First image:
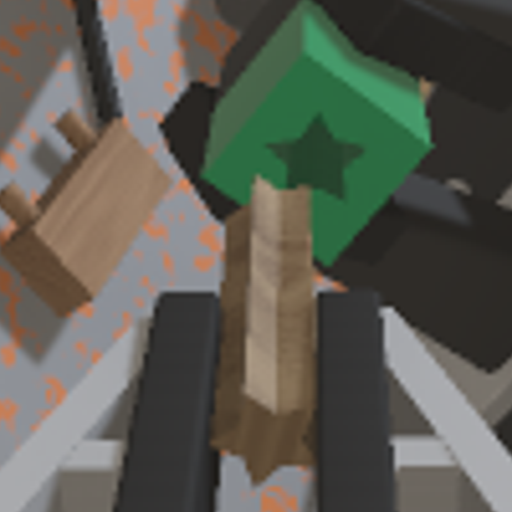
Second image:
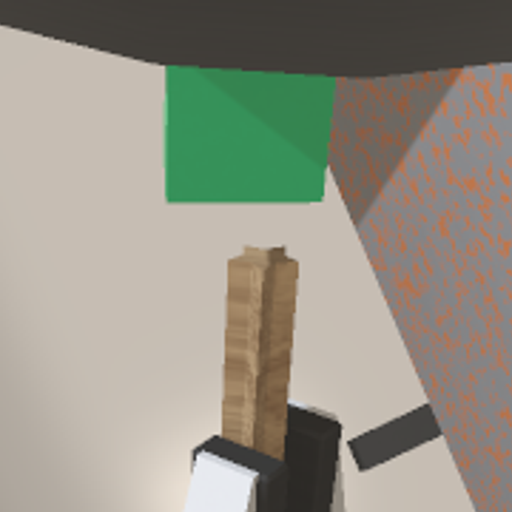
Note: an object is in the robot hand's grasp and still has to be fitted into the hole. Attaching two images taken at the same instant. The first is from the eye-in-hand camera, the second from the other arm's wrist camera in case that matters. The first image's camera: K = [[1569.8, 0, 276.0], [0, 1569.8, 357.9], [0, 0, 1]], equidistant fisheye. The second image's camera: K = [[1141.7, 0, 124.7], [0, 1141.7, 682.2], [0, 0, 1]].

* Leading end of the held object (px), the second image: (263, 256)
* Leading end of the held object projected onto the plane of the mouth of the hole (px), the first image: (275, 175)
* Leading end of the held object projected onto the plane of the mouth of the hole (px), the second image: (270, 169)
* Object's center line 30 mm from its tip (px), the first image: (269, 394)
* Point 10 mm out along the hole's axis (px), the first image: (316, 204)

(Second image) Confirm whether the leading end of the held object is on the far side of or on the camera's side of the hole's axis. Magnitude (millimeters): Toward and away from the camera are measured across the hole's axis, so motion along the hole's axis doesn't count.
Far side, 2.4 mm

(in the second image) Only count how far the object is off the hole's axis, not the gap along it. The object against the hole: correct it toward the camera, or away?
toward the camera
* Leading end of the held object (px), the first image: (273, 213)
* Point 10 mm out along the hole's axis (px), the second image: (233, 273)

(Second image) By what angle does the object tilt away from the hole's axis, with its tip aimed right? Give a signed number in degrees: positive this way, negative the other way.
-1

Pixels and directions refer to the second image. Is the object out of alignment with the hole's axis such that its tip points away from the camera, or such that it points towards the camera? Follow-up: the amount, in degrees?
Away, 1 degree
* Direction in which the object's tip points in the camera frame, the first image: [0.01, -0.49, 0.87]
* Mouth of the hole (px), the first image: (316, 161)
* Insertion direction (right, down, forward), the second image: [-0.01, -0.74, -0.67]

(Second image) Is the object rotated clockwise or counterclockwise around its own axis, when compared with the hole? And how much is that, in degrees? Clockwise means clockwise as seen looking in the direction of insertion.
Counterclockwise, 24 degrees

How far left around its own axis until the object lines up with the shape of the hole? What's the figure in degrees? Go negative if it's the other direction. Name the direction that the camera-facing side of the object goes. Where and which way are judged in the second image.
-24
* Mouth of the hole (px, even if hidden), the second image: (239, 176)
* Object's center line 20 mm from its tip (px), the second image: (253, 424)
